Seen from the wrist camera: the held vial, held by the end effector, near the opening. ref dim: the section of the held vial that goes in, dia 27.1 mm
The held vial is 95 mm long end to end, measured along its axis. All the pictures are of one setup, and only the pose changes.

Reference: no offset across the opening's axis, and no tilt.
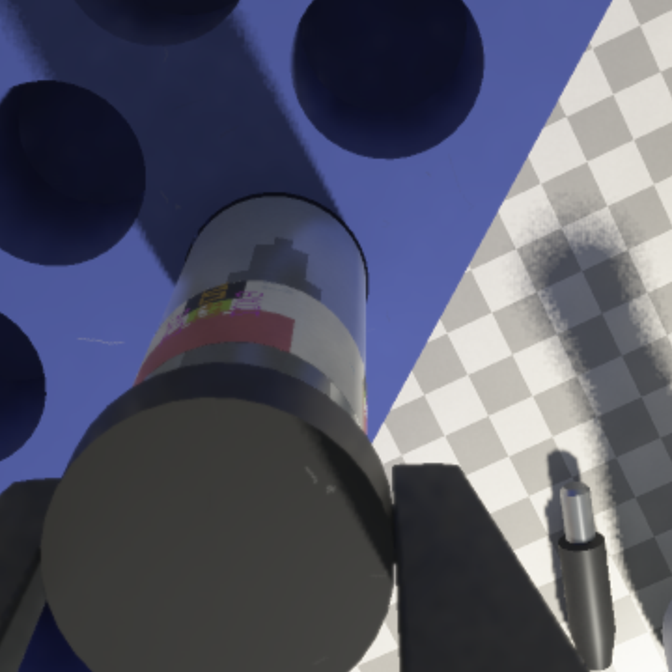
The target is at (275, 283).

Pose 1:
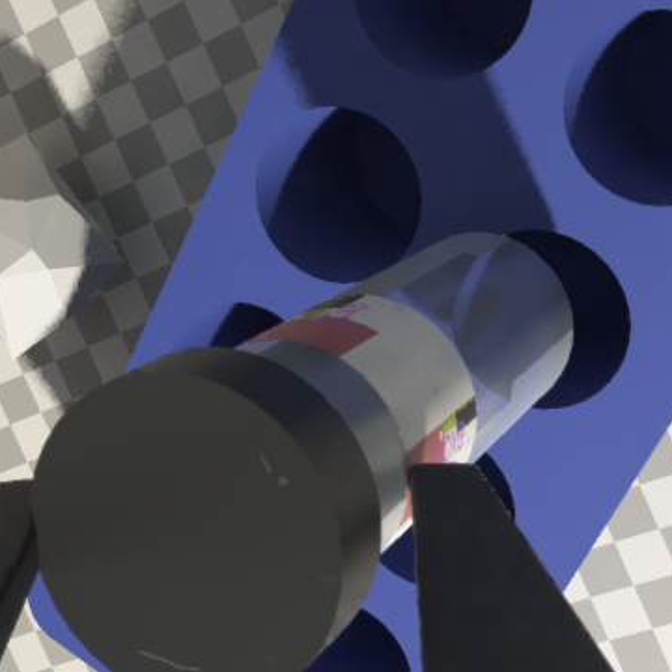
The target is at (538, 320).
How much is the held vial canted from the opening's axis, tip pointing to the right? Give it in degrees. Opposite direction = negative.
0
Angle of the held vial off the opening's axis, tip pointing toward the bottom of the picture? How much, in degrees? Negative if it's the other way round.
2
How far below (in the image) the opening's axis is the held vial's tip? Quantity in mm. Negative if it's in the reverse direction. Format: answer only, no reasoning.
-1.3
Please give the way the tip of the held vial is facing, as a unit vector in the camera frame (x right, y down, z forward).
[0.38, -0.19, 0.90]

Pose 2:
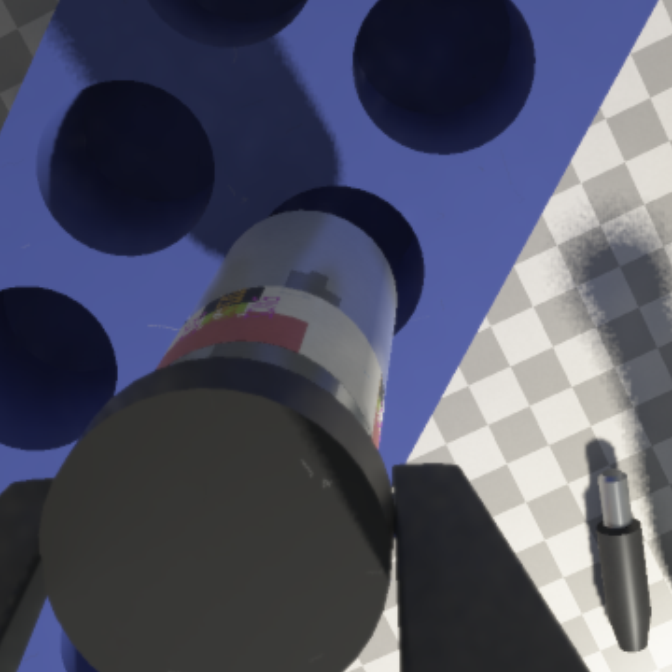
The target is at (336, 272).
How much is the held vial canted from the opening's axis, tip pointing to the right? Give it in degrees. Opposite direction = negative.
3
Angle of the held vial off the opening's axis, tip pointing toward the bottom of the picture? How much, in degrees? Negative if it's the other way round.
1
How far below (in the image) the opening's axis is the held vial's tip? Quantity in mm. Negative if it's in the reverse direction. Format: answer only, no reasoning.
0.4
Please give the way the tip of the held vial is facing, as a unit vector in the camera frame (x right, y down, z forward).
[0.07, -0.24, 0.97]

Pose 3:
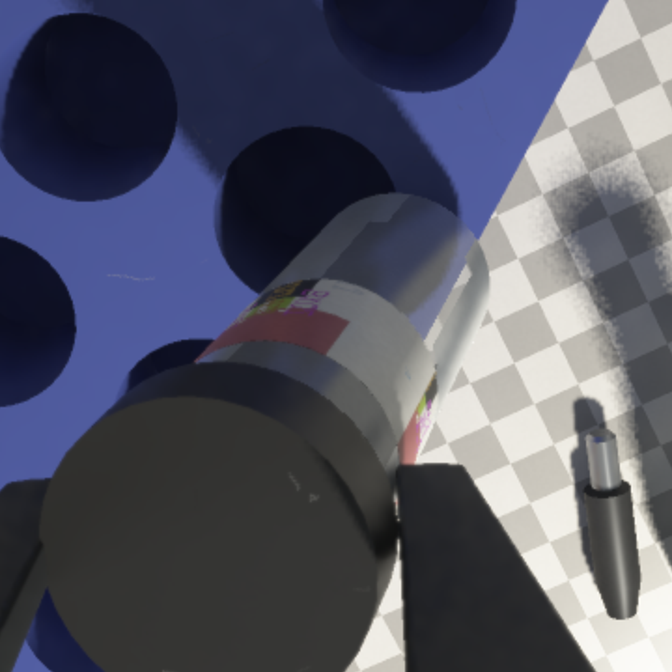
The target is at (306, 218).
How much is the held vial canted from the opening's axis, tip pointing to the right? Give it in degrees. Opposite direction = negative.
12
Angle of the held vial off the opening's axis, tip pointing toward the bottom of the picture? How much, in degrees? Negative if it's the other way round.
-1
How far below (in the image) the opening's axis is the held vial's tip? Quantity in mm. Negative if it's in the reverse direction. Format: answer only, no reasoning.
8.5
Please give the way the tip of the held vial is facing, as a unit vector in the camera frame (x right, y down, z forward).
[0.23, -0.27, 0.93]

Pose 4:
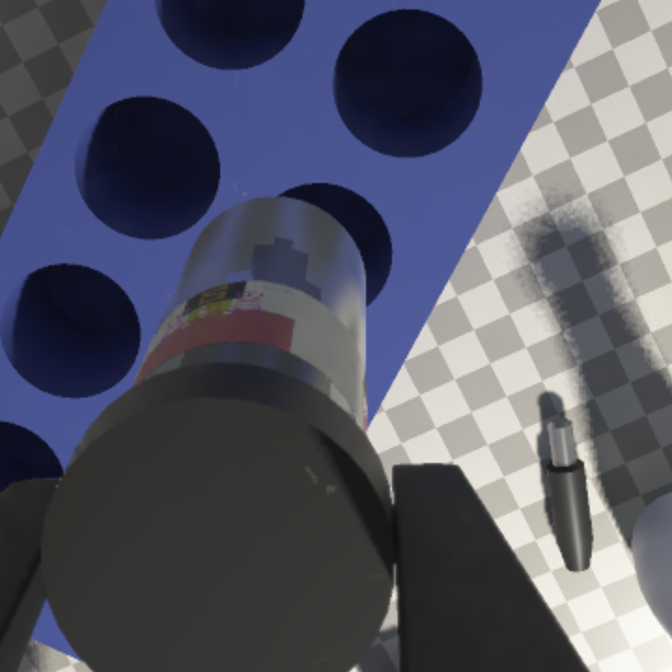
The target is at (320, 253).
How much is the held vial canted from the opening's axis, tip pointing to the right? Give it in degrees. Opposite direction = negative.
-1
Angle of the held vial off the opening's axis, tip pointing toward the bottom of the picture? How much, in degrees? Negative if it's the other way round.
1
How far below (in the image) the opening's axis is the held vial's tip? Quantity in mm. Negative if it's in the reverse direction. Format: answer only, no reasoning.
-13.7
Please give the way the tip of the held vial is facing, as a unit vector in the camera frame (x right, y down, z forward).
[0.02, -0.27, 0.96]

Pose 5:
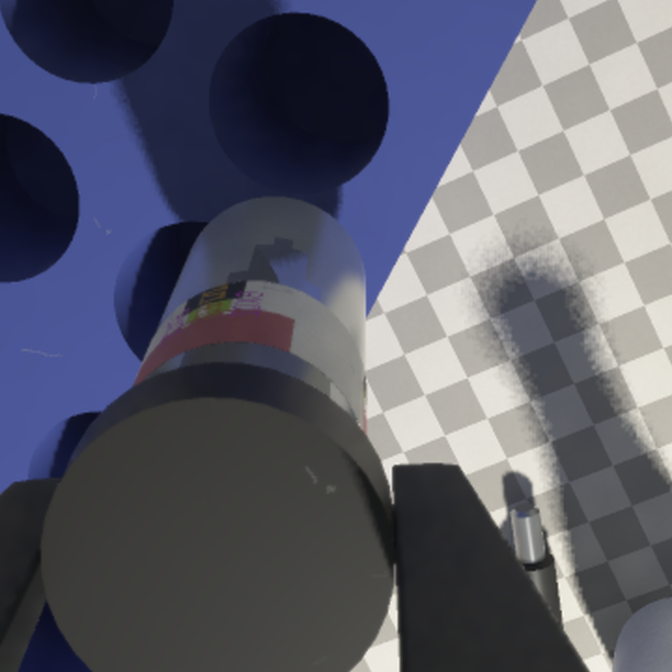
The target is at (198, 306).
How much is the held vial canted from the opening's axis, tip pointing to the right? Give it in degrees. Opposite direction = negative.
-8
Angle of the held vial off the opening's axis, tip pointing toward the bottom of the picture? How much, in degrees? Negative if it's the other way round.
1
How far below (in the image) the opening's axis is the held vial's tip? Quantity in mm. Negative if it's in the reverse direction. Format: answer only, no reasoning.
-7.9
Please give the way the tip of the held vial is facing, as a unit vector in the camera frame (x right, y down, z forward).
[0.02, -0.27, 0.96]

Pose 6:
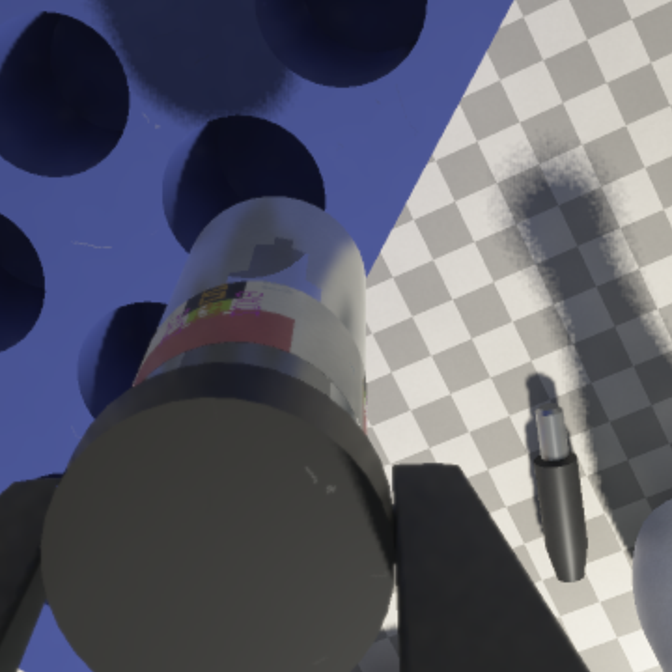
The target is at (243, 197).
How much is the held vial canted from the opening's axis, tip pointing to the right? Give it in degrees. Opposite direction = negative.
-8
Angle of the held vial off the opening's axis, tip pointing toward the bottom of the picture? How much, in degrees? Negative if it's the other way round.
1
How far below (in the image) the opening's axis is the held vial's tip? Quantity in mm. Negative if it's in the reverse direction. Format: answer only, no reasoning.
6.0
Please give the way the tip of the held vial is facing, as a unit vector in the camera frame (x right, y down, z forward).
[0.02, -0.27, 0.96]

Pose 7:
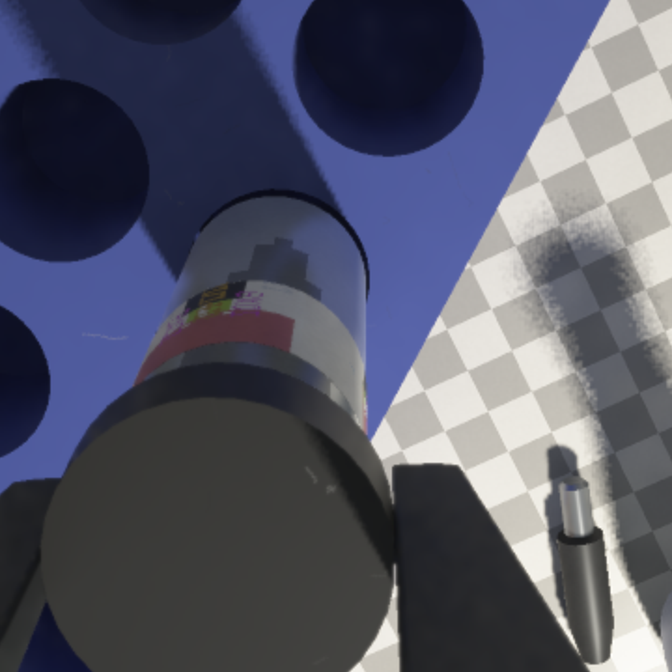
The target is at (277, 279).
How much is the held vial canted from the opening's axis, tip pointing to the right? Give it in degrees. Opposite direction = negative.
0
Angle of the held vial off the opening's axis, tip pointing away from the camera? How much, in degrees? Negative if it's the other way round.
0
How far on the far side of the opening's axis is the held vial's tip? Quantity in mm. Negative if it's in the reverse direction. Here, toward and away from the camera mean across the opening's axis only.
-0.1
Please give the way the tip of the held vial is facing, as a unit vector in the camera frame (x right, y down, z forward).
[0.02, -0.27, 0.96]
